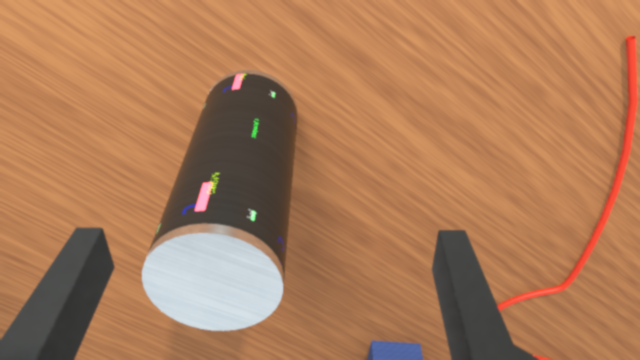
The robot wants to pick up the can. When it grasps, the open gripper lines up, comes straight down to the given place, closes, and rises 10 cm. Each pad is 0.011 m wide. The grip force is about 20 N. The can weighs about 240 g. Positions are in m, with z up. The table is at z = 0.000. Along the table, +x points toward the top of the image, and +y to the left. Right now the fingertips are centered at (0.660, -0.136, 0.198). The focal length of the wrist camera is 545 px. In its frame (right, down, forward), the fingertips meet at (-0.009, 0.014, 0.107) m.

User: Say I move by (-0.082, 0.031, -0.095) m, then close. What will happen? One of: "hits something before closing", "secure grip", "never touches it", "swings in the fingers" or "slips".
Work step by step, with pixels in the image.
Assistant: Open fingertips: (151, 234) and (301, 235)
Their height above the table: 0.103 m
Way in: clear.
The fingers overlap it by 0.031 m from their tips.
Width at the pads: 0.052 m
Once gripped, the pads press on it head-on.
Weight: about 240 g
Center of mass: (236, 180), 0.003 m horizontally from the middle of where it's gripped
The pads can hold that.
Answer: secure grip
